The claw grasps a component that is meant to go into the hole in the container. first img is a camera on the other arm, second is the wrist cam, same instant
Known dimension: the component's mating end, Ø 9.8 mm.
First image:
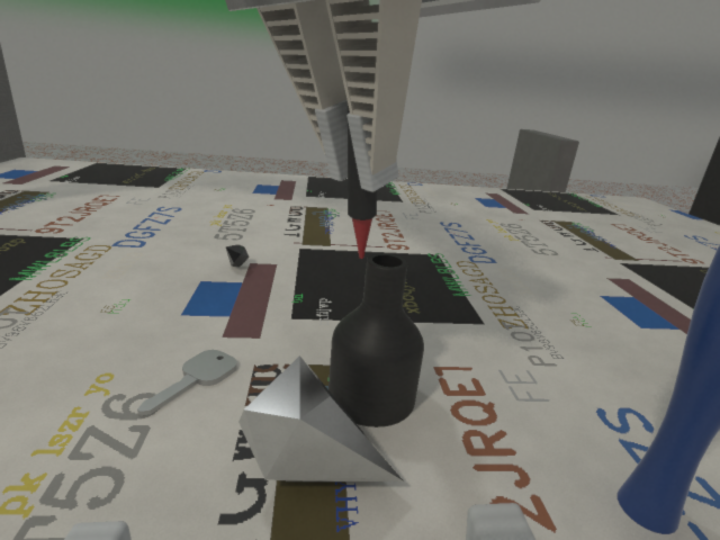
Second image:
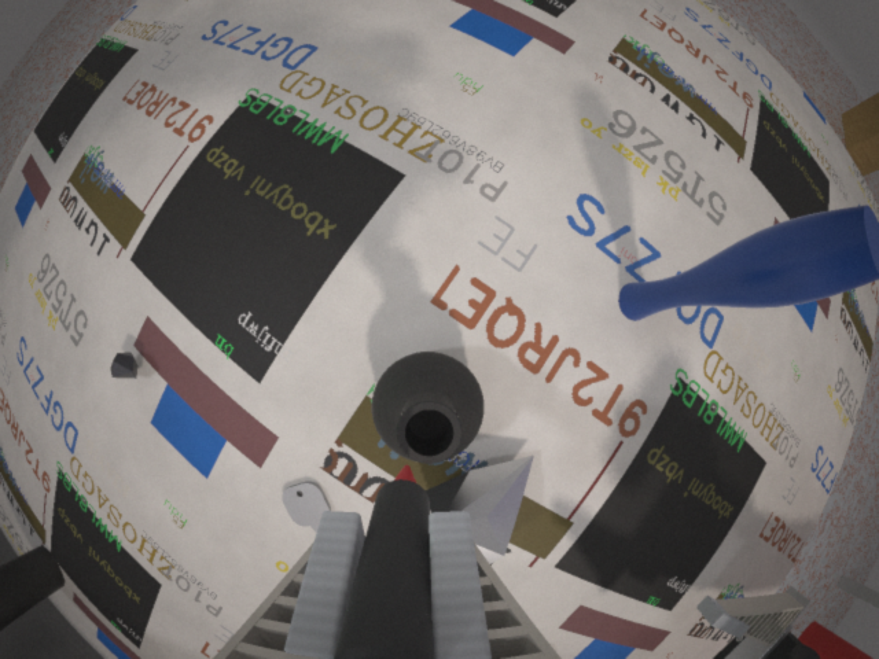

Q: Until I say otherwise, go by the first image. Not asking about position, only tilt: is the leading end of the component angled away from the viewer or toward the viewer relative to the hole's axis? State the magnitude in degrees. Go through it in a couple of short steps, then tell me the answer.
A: If it were straight, the component would be seen about 68° from end-on
It's seen about 65° from end-on
Its rear end leans 68 - 65 = 3° toward the viewer, so its leading end points away from the viewer
Answer: Away, 3°
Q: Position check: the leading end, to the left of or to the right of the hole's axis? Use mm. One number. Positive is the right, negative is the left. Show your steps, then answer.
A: Leading end at [361, 257], hole at [387, 260]
Gap along the axis ≈ 1.3 mm
Pushed straight in, it lands at [361, 260]
Its miss has a component of 25.9 px to the left
Scale that way ≈ 2.11 px/mm
Offset = 25.9 / 2.11 = 12.3 mm
Answer: -12.3
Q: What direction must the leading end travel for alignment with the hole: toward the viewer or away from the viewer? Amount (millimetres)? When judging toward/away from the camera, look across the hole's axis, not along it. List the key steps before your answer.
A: The first image: leading end at [361, 257], hole at [387, 260]
The second image: leading end at [406, 467], hole at [429, 433]
Let g be the gap along the axis, d the offset away from the first image's camera, and s the offset to the right in the first image
s ≈ -12.3 mm
In the first image it looks 0.2 mm out along the axis: 0.93 g + 0.37 d + 0.01 s = 0.2
In the second image it looks 10.2 mm out along the axis: 0.23 g - 0.7 d - 0.68 s = 10.2
Solving: g = 1.2 mm, d = -2.2 mm
Answer: Away, 2.2 mm
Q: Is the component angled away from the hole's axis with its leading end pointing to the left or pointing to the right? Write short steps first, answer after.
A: Leading end at [361, 257]
30 mm back along its center line: [362, 195]
If it were straight, that would be at [367, 195]
The difference has a component of 4.5 px to the left
At about 2.26 px/mm, that's 4.5 / 2.26 = 2.0 mm
Its rear end leans asin(2.0 / 30) = 4° that way, so its leading end points to the right
Answer: Right
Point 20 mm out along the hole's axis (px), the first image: [392, 220]
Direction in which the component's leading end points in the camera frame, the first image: [-0.01, 0.89, 0.45]
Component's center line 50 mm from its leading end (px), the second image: [393, 578]
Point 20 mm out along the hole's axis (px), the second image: [430, 452]
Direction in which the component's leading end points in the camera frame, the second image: [-0.04, -0.03, 1.00]
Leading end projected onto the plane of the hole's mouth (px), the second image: [407, 466]
